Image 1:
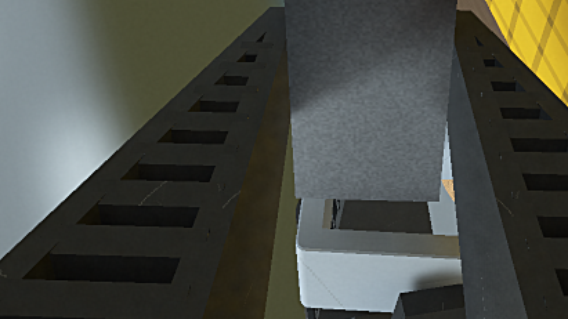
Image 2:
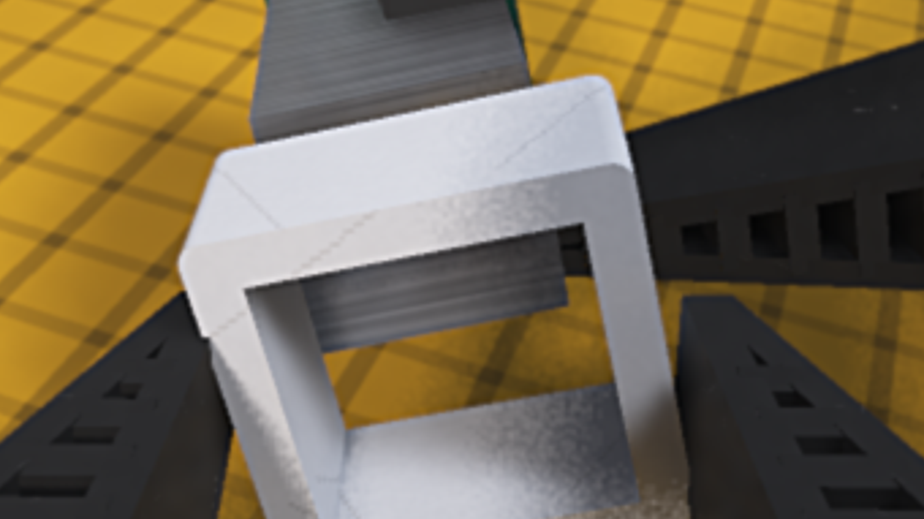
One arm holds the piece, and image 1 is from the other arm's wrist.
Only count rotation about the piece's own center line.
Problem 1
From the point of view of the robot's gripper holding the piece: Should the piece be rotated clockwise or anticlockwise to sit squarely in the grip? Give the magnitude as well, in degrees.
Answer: 12.9 degrees clockwise

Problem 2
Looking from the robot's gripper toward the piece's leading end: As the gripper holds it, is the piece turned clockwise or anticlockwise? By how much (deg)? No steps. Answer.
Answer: 12.9 degrees anticlockwise
